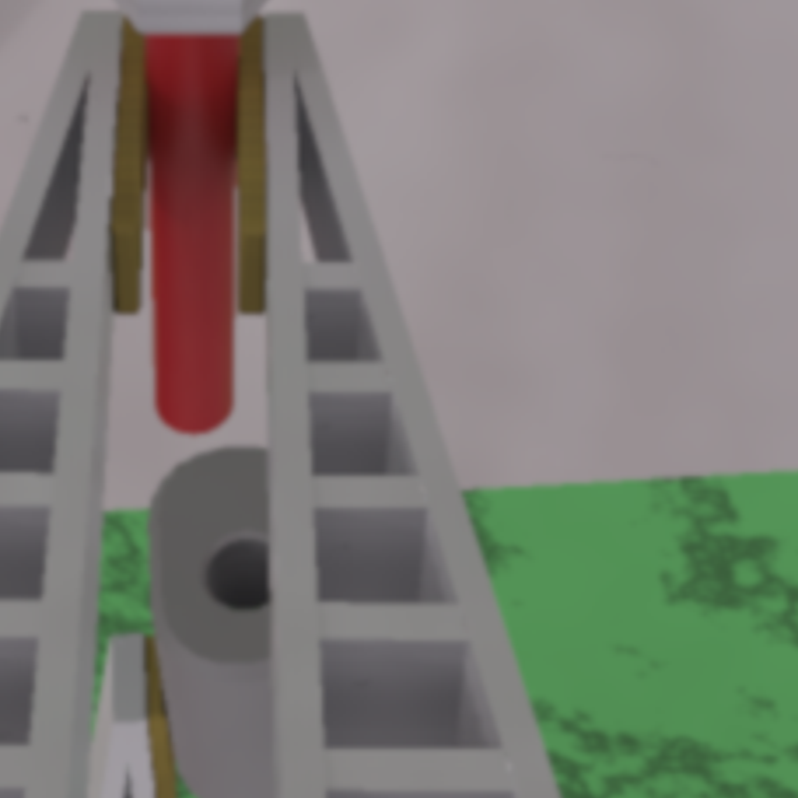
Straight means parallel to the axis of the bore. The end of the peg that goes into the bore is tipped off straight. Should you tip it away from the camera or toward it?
toward
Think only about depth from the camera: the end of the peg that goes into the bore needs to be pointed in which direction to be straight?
Toward the camera
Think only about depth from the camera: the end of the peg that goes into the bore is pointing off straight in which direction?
Away from the camera
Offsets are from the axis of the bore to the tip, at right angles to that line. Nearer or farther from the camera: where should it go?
nearer
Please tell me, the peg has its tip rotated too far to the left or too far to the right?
Too far to the left.
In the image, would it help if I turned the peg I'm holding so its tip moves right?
Yes
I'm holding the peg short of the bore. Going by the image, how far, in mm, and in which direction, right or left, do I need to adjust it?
3 mm, right
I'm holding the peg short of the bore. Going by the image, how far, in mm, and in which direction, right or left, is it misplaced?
3 mm, left
